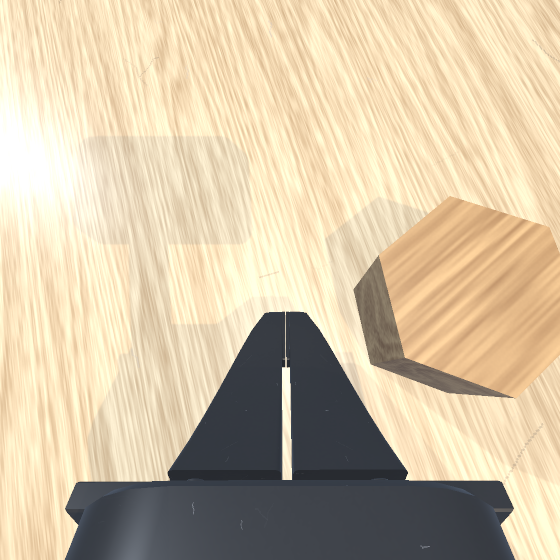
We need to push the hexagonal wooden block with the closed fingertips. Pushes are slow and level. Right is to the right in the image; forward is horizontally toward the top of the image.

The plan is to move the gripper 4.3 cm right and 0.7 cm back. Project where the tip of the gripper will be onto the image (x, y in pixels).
(403, 332)

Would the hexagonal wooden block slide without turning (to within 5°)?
No

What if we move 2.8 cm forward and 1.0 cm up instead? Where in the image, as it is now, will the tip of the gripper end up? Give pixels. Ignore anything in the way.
(285, 233)

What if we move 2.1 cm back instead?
(285, 373)
